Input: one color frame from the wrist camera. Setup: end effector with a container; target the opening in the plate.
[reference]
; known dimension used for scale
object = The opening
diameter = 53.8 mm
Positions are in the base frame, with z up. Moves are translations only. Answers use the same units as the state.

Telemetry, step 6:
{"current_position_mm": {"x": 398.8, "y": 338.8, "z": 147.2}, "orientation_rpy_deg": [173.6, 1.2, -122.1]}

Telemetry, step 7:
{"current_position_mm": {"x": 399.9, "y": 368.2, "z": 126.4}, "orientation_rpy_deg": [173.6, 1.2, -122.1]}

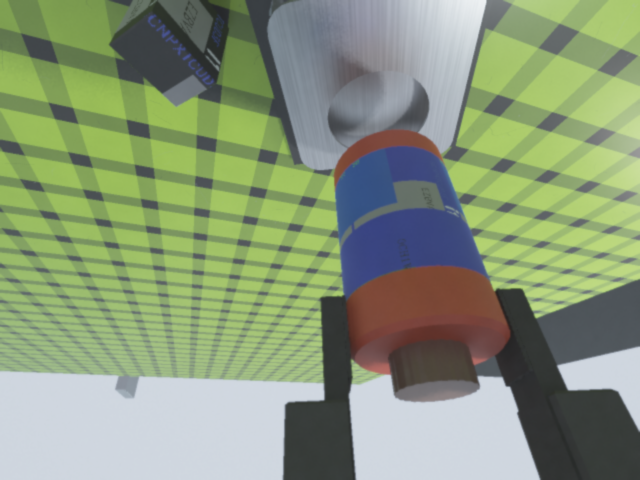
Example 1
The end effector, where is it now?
{"x": 399.9, "y": 368.2, "z": 126.4}
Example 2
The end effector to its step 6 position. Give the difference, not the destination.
{"x": -1.1, "y": -29.4, "z": 20.8}
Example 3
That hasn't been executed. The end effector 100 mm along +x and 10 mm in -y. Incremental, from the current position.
{"x": 100.0, "y": -10.0, "z": 0.0}
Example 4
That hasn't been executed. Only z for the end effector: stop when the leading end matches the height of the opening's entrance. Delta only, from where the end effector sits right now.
{"x": 0.0, "y": 0.0, "z": -34.0}
